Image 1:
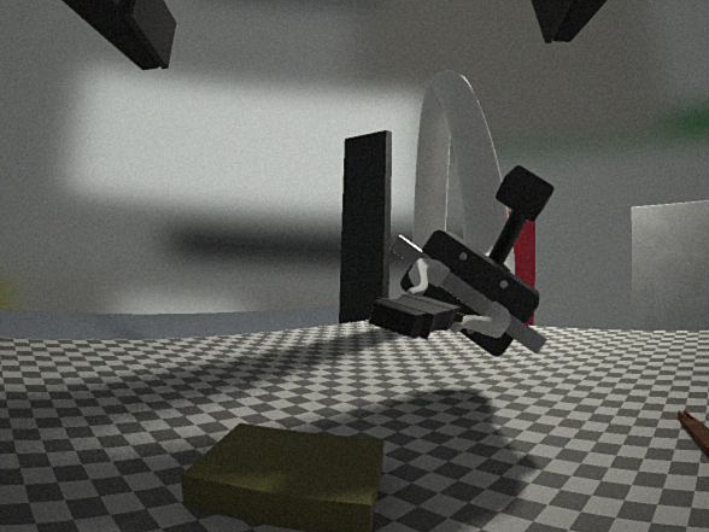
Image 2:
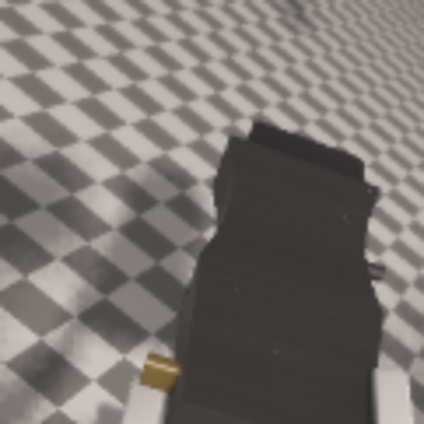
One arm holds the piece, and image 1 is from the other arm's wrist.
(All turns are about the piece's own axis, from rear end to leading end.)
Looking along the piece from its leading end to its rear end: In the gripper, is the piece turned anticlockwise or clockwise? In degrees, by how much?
20° anticlockwise
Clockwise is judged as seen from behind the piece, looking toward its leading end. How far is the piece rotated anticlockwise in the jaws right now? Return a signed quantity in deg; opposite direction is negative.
-20
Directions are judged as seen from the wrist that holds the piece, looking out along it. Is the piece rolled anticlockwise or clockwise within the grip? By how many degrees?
20° clockwise
